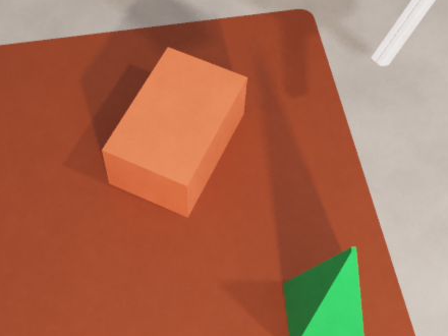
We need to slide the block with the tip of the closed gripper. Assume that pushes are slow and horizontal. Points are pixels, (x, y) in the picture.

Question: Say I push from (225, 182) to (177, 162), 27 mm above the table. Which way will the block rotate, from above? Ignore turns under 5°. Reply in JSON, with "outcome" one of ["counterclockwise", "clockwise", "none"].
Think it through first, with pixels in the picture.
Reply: In the picture, it goes mostly left.
The center of mass is at (177, 130).
The push's line passes below the center of mass.
Pushing left, below the center of mass, turns it clockwise.
Answer: {"outcome": "clockwise"}
